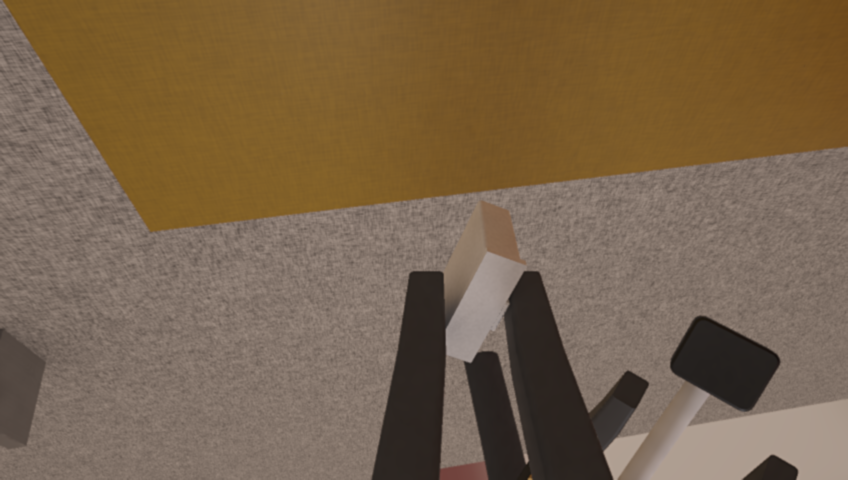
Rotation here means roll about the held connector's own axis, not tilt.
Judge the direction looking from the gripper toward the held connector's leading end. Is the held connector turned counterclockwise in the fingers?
no

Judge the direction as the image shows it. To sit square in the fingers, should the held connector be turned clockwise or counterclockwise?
counterclockwise

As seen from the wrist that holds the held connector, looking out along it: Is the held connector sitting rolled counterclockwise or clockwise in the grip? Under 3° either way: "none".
clockwise

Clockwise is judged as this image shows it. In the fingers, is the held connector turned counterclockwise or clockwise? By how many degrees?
clockwise, 22°

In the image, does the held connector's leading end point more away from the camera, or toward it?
away
